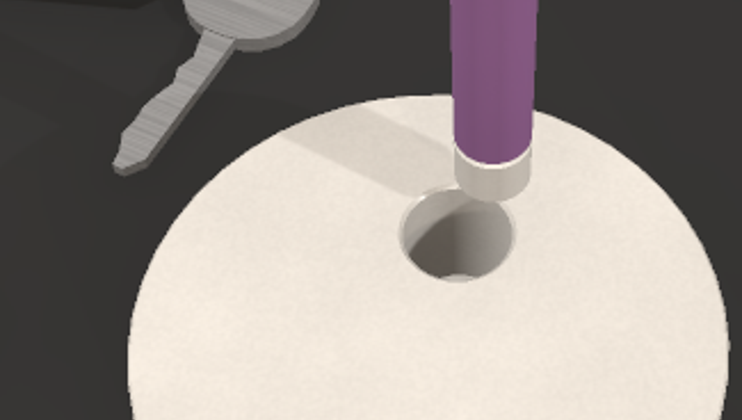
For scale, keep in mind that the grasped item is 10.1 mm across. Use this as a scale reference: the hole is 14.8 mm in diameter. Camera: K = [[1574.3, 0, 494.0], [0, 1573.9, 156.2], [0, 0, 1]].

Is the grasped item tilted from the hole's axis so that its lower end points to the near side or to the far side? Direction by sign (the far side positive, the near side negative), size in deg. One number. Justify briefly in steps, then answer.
If it were straight, the grasped item would be seen about 36° from end-on
It's seen about 37° from end-on
Its top leans 37 - 36 = 1° to the far side, so its lower end points to the near side
Answer: -1
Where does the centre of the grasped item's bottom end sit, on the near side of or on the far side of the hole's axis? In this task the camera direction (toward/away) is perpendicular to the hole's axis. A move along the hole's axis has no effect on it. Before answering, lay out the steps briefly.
Lower end at (492, 175), hole at (457, 231)
Gap along the axis ≈ 6.0 mm
Pushed straight in, it lands at (492, 201)
Its miss has a component of 29.9 px to the far side
Scale that way ≈ 6.13 px/mm
Offset = 29.9 / 6.13 = 4.9 mm
Answer: far side
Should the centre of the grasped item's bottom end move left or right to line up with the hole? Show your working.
Lower end at (492, 175), hole at (457, 231)
Gap along the axis ≈ 6.0 mm
Pushed straight in, it lands at (492, 201)
Its miss has a component of 34.8 px right
Scale that way ≈ 7.39 px/mm
Offset = 34.8 / 7.39 = 4.7 mm
Answer: left
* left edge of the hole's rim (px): (402, 231)
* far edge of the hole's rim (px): (457, 186)
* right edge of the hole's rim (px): (512, 231)
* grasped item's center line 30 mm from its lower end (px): (493, 22)
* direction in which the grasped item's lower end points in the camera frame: [-0.01, 0.61, 0.79]
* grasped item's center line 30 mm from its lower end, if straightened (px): (494, 27)
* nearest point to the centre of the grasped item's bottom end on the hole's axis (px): (457, 206)
